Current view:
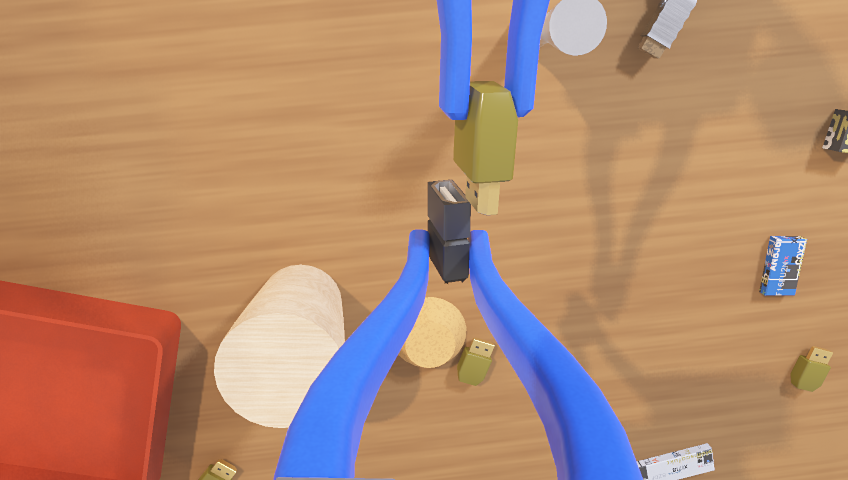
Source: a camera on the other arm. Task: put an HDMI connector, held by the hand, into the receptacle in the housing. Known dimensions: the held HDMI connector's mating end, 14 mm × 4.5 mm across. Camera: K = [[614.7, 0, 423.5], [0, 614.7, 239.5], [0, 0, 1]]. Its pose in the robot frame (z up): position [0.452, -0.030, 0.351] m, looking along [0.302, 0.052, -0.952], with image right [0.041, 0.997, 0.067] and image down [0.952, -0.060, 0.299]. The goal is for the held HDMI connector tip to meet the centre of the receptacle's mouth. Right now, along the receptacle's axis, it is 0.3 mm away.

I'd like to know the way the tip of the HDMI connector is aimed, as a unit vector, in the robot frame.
[0.99, -0.05, -0.16]
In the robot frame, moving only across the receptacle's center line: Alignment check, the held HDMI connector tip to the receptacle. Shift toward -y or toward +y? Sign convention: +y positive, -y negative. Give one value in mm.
-6.8
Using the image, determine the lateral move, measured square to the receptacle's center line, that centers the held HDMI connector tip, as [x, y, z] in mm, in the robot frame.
[-1.8, -6.8, -9.7]
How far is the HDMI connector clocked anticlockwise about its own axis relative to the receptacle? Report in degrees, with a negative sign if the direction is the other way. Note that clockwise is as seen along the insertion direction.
-1
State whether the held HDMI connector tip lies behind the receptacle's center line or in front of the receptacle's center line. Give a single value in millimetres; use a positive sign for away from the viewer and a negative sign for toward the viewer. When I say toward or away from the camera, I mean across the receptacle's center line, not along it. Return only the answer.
-8.8
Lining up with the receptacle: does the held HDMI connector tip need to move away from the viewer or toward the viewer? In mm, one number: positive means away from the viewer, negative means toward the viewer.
+8.8
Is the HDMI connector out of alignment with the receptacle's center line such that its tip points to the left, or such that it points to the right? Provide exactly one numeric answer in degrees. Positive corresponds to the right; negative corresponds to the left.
-1
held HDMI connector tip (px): (479,204)
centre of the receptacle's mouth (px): (448,191)
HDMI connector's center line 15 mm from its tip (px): (483,147)
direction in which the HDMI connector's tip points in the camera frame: [-0.02, 0.90, 0.44]
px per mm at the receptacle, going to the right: 3.8
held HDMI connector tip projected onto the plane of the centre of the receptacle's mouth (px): (479,205)
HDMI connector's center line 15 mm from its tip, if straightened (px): (481,147)
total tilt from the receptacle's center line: 2 degrees
